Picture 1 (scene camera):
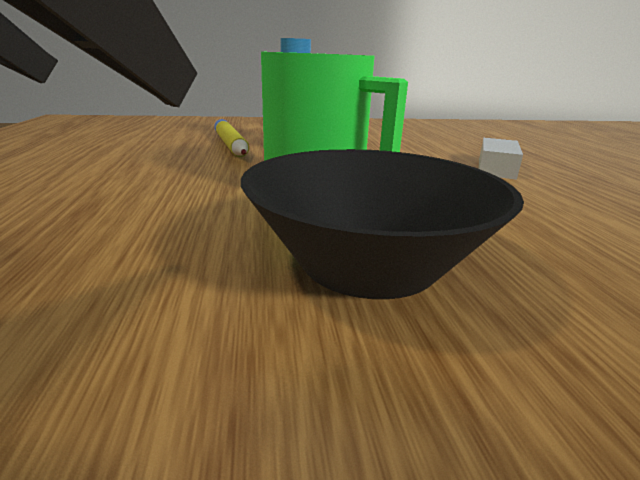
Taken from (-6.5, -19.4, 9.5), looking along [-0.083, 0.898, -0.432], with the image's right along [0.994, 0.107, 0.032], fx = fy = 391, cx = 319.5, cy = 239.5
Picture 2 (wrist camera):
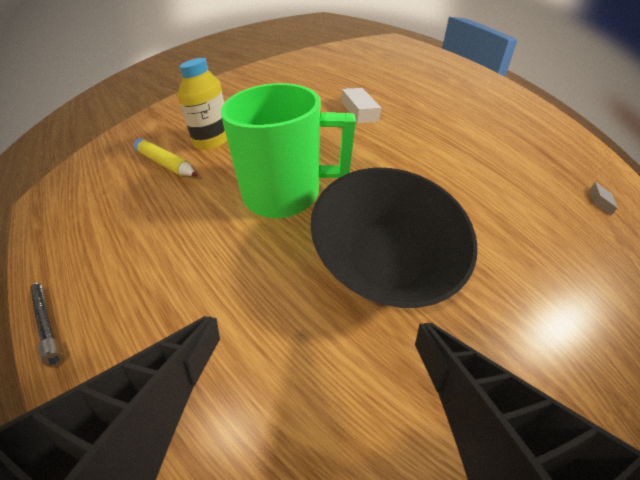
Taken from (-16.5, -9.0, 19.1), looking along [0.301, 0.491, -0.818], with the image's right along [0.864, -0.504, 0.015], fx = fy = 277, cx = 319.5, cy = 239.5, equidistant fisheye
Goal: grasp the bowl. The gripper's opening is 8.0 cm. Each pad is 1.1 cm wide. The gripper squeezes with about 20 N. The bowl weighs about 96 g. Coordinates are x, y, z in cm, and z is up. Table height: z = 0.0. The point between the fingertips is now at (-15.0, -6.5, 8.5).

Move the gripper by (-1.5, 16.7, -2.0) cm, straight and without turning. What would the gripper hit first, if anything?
The mug

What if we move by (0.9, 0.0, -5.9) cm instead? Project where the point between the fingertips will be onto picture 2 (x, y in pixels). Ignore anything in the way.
(330, 354)

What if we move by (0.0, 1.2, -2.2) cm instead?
(304, 327)

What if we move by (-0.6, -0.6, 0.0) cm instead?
(312, 355)

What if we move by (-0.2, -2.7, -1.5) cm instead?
(346, 397)

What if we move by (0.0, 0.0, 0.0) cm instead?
(317, 335)

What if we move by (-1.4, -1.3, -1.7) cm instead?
(303, 385)

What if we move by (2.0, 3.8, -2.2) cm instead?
(313, 268)
